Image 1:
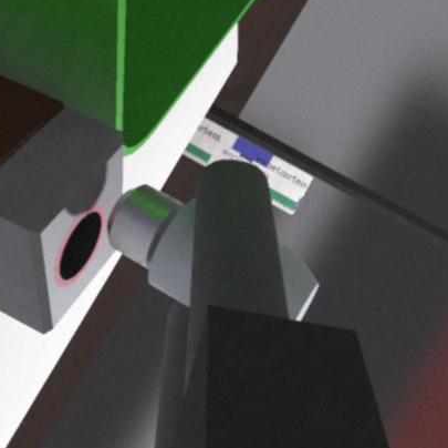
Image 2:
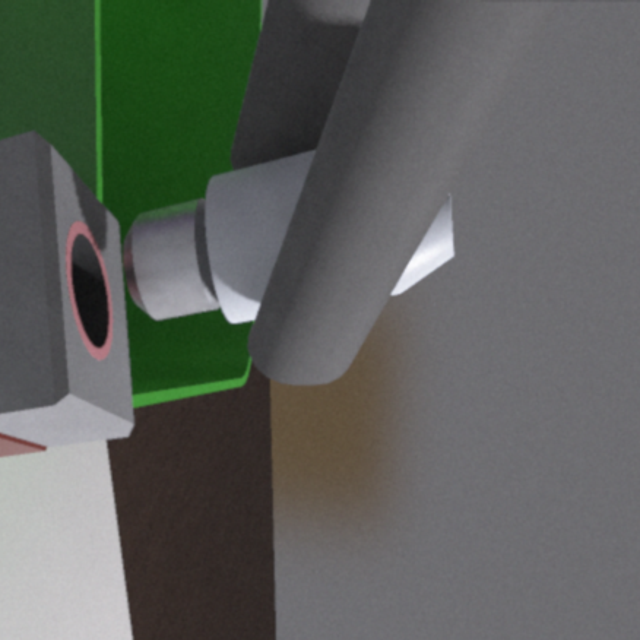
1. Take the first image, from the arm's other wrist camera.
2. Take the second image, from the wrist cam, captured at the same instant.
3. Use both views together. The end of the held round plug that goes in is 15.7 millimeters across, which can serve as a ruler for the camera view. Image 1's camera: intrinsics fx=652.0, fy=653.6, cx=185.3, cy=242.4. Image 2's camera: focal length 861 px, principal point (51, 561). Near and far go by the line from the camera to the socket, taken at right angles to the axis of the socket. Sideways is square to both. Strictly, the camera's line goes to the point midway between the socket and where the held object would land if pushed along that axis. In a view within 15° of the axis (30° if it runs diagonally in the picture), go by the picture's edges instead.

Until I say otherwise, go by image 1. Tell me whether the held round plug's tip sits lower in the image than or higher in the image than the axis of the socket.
higher
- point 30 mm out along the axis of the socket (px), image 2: (302, 247)
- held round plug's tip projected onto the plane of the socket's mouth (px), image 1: (104, 203)
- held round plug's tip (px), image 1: (121, 211)
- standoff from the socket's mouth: 5 mm
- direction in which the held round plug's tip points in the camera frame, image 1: [-0.84, -0.47, 0.26]
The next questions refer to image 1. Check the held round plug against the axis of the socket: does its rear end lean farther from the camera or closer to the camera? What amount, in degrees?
1° closer
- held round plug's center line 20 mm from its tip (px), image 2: (266, 242)
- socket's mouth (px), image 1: (81, 245)
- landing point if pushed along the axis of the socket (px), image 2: (108, 276)
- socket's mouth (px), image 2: (90, 291)
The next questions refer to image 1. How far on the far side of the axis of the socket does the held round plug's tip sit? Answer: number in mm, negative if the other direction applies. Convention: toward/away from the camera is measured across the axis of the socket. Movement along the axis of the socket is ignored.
+1
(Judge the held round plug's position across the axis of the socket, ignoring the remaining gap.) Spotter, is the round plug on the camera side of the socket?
No
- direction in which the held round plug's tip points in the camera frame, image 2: [-0.89, 0.05, 0.44]
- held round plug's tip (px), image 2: (136, 270)
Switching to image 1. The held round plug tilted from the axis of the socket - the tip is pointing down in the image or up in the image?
up
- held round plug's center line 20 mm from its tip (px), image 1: (200, 255)
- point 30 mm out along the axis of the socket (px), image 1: (203, 306)
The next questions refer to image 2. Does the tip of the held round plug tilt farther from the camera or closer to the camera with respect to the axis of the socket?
farther
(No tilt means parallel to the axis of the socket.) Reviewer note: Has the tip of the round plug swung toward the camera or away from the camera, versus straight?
The tip has swung 4° away from the camera.
